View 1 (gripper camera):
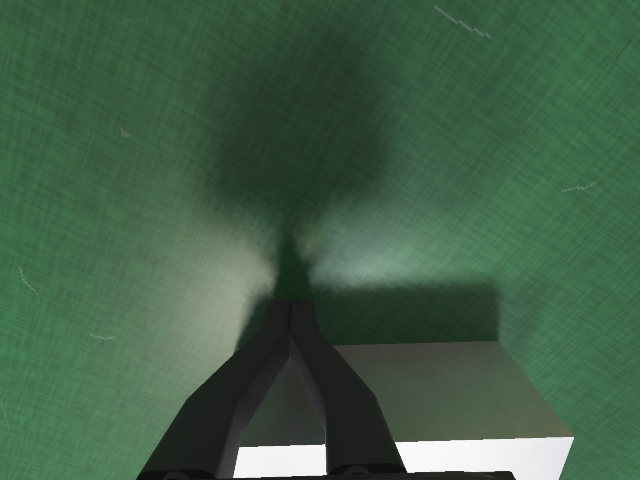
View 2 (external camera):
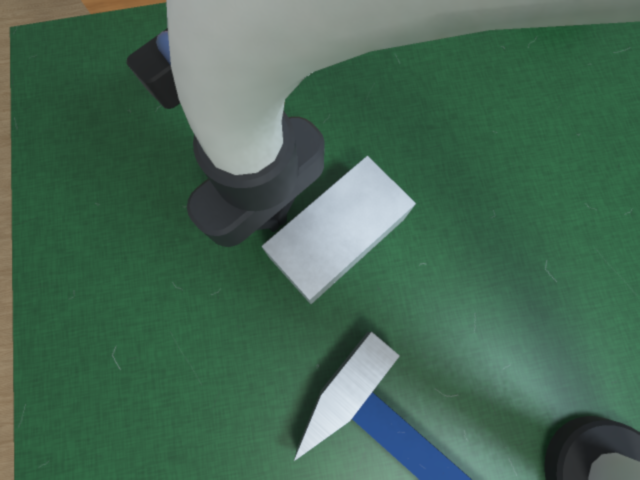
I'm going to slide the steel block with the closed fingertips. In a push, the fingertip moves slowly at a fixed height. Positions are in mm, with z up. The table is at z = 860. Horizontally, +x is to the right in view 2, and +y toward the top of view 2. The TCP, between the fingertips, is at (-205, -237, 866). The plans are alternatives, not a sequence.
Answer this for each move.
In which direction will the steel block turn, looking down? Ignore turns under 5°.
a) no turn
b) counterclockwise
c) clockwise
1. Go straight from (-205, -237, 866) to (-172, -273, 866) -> b
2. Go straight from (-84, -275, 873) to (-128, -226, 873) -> b
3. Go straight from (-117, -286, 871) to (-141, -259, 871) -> a
